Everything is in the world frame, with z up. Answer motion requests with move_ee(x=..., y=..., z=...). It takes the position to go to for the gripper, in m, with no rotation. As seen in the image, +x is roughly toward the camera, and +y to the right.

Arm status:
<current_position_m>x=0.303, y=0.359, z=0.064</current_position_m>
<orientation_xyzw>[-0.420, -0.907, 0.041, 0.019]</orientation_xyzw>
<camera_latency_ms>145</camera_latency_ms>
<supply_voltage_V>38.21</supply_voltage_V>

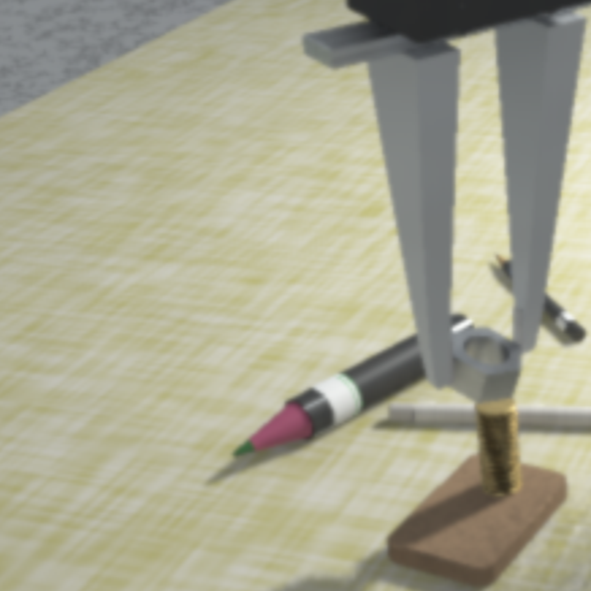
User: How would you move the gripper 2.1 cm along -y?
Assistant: move_ee(x=0.303, y=0.338, z=0.064)
